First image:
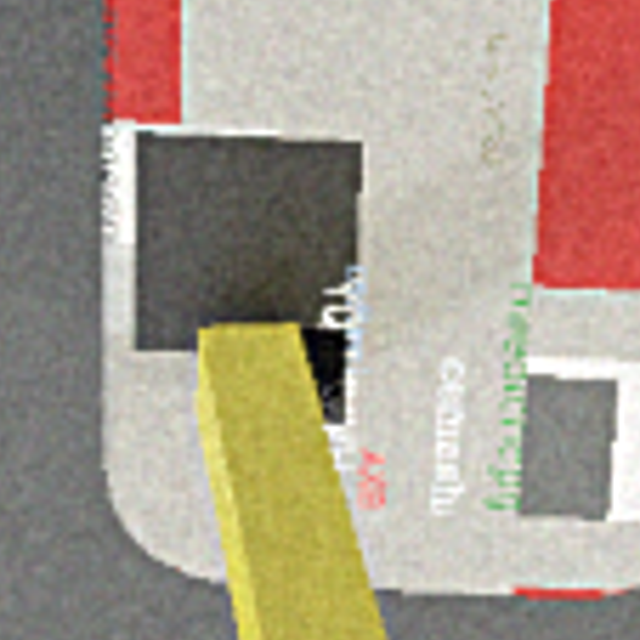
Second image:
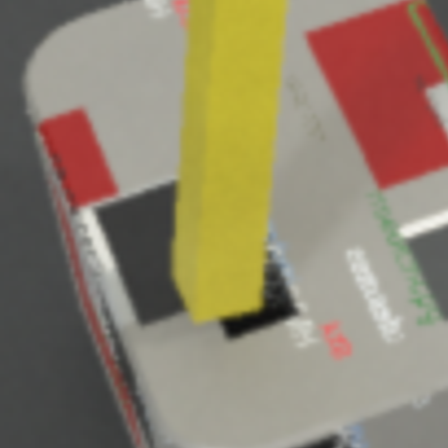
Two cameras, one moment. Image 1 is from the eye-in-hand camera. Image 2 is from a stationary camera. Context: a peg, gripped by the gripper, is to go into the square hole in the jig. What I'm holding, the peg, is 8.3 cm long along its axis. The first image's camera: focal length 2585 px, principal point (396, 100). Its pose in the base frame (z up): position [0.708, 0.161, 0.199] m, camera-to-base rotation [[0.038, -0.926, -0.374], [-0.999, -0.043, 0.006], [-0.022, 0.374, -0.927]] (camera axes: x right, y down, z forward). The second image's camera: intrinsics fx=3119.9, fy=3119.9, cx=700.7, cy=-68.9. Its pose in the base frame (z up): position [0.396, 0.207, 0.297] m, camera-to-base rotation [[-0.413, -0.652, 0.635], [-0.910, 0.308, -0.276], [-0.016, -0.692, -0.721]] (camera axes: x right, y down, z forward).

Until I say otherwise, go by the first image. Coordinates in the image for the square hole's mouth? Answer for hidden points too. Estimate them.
(292, 375)

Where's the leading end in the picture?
(246, 369)

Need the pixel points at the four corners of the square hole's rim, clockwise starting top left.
(238, 324), (348, 329), (344, 425), (236, 420)

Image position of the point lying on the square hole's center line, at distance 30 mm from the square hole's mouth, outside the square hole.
(266, 583)

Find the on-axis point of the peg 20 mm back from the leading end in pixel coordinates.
(277, 501)

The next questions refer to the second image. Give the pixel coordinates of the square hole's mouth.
(252, 300)

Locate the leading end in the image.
(216, 290)

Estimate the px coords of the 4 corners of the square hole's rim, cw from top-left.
(203, 285), (276, 259), (301, 315), (227, 341)

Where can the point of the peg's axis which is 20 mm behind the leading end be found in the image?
(225, 166)

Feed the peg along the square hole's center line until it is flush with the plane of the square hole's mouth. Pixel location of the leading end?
(218, 301)

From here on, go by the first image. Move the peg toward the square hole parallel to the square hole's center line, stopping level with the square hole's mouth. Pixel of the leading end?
(248, 357)

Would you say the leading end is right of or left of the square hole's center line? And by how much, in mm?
3.6 mm left

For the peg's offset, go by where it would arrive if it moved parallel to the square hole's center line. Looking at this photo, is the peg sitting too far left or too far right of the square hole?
It's sitting too far left.

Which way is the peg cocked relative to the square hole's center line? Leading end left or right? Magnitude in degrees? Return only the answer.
11 degrees left

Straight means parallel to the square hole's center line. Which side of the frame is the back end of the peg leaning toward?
Right

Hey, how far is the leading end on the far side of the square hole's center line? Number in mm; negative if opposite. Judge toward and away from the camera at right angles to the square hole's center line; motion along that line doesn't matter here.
-1.0

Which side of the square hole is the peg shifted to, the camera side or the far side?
The camera side, 1.0 mm.

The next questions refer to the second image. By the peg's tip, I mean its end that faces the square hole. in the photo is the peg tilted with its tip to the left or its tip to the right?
left
